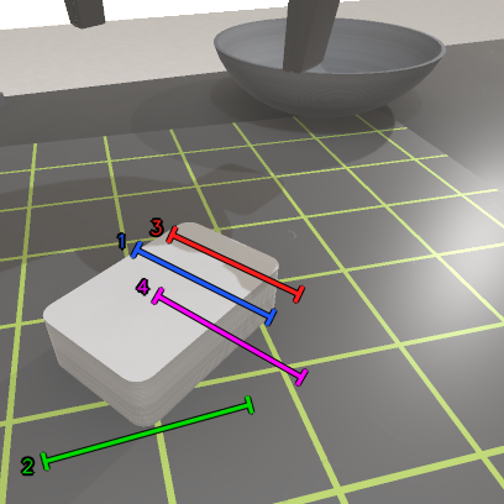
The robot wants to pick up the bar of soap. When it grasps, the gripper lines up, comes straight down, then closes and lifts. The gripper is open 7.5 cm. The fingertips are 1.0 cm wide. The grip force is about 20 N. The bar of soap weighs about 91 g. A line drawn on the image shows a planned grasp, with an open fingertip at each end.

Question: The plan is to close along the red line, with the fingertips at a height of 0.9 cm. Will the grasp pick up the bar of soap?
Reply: No
